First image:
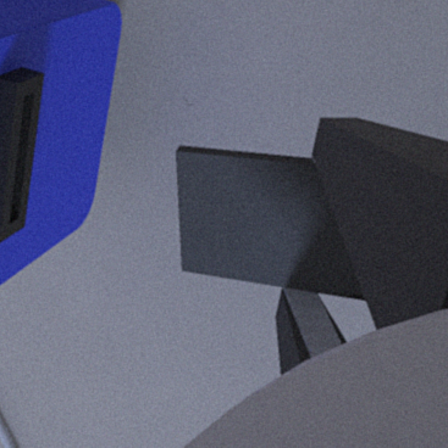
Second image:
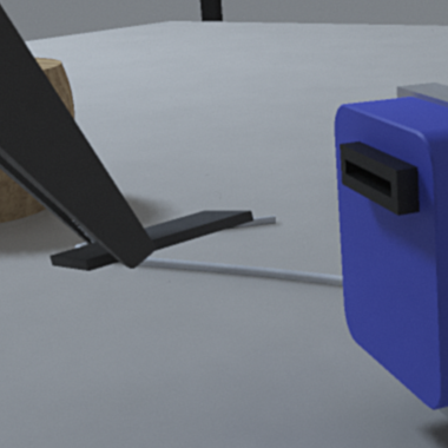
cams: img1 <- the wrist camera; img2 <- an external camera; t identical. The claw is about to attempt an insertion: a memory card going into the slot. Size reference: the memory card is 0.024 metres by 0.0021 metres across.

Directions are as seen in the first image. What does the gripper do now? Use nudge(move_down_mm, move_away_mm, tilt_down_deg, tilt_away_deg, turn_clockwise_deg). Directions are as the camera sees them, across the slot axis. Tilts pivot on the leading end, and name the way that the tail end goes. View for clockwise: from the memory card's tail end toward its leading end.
nudge(0.7, -3.9, 11, 0, 11)
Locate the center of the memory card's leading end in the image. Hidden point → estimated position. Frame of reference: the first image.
(180, 210)
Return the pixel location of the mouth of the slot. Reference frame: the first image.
(21, 159)
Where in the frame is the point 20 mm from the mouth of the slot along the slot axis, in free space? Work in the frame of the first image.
(120, 194)
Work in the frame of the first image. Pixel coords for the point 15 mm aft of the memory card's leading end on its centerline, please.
(270, 222)
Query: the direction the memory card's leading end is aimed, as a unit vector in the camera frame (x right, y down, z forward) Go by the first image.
[-0.89, -0.10, 0.45]
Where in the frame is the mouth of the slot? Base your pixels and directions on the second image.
(367, 177)
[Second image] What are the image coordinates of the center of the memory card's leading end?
(228, 215)
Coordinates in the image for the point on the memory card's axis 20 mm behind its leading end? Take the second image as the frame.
(131, 244)
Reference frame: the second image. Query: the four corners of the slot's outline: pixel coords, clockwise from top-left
(344, 158), (390, 181), (391, 198), (345, 173)
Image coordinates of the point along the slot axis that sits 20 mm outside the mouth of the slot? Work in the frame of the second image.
(275, 190)
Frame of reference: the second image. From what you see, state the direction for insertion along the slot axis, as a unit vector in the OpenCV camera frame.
[0.89, -0.12, 0.44]
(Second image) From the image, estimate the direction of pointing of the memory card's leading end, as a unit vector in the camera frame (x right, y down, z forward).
[0.79, -0.23, 0.57]
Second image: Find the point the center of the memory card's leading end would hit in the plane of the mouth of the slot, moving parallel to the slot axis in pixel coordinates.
(366, 194)
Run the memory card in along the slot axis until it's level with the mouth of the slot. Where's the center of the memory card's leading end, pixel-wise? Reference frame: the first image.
(31, 159)
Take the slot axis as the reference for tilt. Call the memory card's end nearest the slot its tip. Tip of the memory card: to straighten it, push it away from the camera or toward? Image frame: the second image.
Toward
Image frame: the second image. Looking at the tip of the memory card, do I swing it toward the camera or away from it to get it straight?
Toward
